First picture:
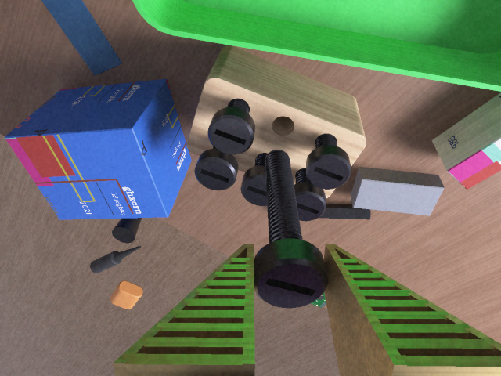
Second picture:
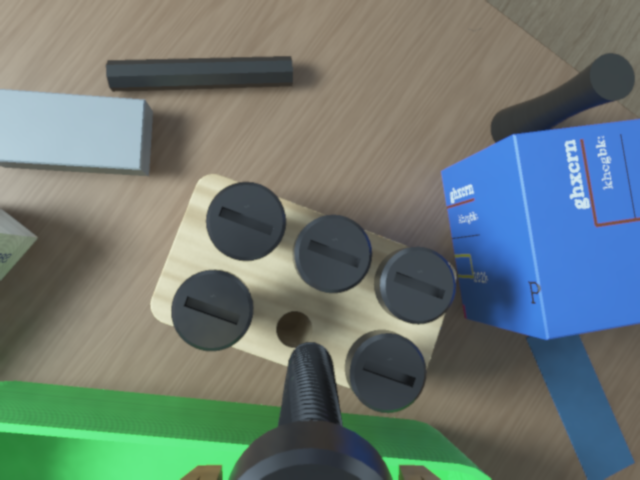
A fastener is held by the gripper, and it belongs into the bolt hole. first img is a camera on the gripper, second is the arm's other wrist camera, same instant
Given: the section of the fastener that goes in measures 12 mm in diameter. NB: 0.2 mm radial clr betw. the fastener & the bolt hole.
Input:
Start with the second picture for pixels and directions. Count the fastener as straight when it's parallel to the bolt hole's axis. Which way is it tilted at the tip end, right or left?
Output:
right

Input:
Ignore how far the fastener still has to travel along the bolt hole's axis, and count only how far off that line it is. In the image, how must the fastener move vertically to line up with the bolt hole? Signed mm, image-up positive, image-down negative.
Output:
+4 mm

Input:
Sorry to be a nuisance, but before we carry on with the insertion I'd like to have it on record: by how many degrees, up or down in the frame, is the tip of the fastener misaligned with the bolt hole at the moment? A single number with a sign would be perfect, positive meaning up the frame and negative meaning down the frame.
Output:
+5°

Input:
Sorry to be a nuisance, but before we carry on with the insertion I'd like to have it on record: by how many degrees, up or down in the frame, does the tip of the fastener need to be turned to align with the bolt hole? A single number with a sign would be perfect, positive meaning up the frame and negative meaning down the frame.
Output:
-5°

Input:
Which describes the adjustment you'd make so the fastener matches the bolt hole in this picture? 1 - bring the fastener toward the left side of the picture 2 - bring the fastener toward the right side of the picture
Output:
1
